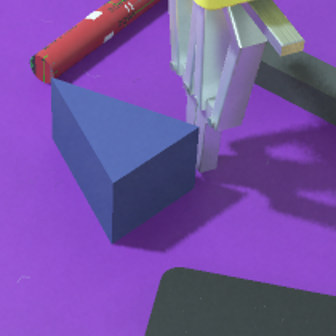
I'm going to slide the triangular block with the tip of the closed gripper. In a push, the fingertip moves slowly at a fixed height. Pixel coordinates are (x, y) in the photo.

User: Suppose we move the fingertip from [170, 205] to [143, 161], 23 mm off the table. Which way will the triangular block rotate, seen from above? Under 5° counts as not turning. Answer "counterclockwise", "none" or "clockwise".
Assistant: counterclockwise
